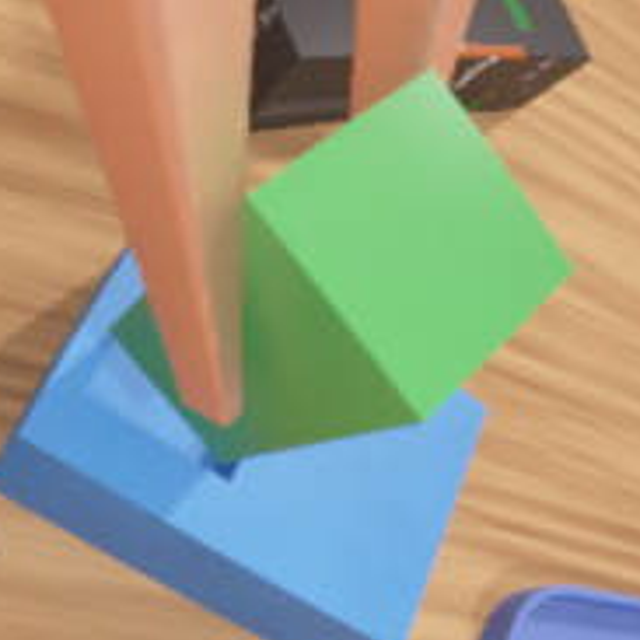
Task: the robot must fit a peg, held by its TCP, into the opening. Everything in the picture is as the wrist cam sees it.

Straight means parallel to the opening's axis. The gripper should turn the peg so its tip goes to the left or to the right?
So the tip goes to the left.

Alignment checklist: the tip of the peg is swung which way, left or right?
right

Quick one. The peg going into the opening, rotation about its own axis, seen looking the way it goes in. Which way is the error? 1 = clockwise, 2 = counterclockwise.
1

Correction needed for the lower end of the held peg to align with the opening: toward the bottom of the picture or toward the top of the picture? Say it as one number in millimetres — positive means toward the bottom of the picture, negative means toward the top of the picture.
0

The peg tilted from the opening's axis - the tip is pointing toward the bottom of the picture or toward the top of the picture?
up

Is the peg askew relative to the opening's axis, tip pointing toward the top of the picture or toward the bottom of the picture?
up
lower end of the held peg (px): x=226, y=342
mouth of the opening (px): x=194, y=369
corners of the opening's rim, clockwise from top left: x=162, y=260, x=294, y=349, x=230, y=483, x=83, y=393
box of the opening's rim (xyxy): [83, 260, 294, 483]
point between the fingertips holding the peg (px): x=296, y=333
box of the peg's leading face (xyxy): [106, 227, 336, 464]
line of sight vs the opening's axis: 29 degrees
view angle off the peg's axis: 22 degrees
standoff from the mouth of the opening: 16 mm
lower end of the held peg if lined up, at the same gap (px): x=230, y=340
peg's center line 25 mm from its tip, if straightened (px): x=298, y=285
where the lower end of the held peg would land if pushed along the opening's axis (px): x=191, y=370
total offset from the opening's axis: 1 mm
